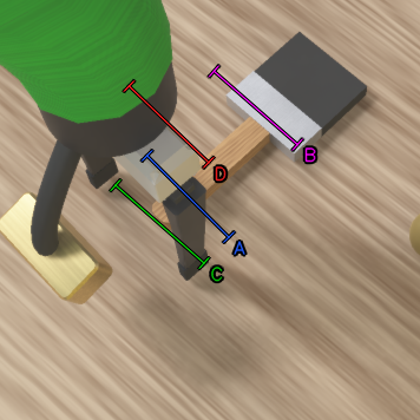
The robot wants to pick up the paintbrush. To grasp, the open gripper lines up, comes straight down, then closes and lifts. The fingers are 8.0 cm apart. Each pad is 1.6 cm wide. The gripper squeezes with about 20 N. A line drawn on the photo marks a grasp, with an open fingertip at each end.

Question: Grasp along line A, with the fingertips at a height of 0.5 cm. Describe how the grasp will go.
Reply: It's held firmly, and lifts cleanly.
